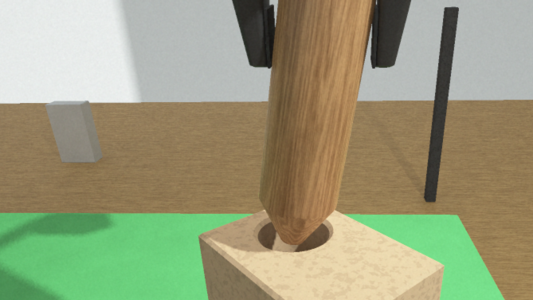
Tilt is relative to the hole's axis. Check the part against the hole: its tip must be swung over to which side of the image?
Right

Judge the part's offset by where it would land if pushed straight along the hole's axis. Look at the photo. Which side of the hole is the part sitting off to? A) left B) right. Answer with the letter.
A

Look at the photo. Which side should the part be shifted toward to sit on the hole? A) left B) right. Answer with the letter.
B

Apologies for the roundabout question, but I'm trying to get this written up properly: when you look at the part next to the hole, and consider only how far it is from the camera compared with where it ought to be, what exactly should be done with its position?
Move it farther from the camera
